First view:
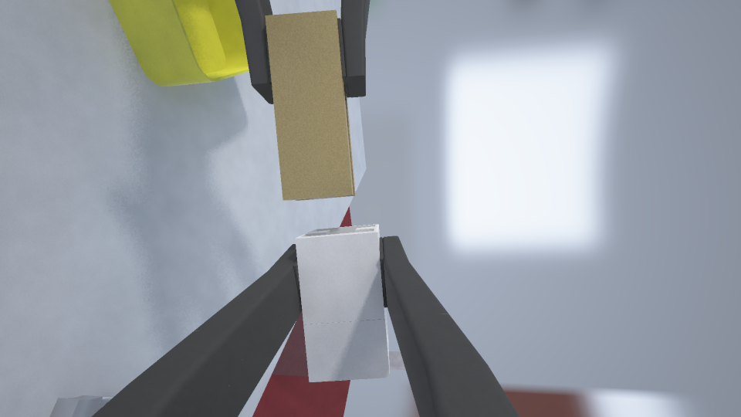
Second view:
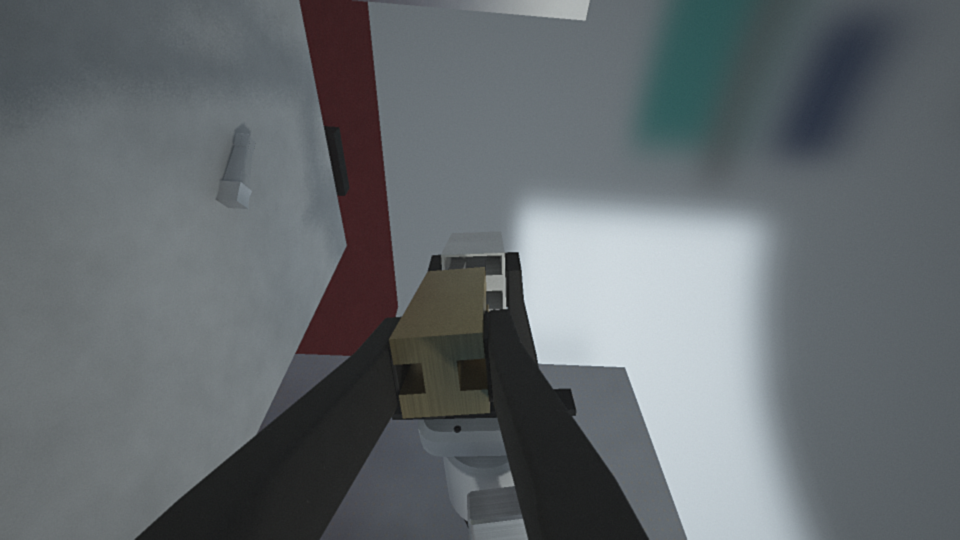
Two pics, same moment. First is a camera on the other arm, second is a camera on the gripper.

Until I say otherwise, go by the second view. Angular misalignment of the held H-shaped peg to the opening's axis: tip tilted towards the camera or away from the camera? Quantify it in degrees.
0 deg
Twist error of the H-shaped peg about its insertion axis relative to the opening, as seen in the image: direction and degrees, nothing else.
counterclockwise 3°
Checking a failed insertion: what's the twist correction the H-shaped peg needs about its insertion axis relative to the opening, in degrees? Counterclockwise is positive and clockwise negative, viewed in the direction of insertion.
-3°
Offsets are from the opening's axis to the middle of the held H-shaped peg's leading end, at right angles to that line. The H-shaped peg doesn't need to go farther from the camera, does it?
No, it doesn't.
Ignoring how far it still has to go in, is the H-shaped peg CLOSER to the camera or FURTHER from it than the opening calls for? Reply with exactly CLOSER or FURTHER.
FURTHER
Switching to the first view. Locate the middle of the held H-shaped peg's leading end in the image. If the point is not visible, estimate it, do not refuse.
(323,197)
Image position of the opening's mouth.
(341,230)
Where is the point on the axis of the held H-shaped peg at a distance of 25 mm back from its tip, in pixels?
(317,139)
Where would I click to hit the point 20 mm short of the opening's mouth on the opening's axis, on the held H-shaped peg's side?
(337,183)
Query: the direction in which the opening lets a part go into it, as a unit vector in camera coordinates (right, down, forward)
[0.09, 1.00, 0.04]
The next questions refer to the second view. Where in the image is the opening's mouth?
(474,283)
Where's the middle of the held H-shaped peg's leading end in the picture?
(459,296)
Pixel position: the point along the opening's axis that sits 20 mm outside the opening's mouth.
(472,297)
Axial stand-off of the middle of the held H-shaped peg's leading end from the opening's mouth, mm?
14.6 mm
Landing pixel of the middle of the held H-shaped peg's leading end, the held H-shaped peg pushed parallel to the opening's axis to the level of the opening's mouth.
(461,286)
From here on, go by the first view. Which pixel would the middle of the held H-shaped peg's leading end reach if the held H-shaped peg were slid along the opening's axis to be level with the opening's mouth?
(326,231)
